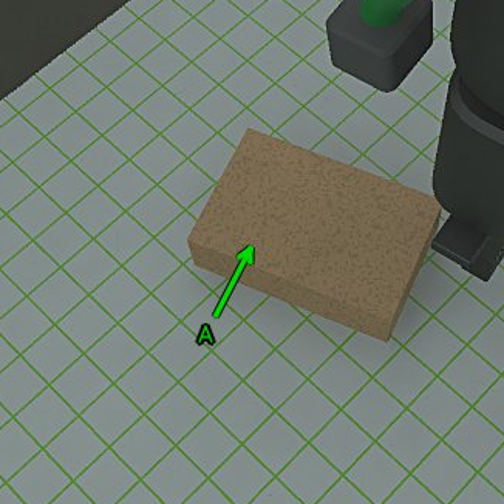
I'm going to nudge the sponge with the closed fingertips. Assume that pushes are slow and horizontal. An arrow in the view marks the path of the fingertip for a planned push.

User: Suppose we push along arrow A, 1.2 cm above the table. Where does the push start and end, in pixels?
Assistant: From [215, 315] to [250, 248]

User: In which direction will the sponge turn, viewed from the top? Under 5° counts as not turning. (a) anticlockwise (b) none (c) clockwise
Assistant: c
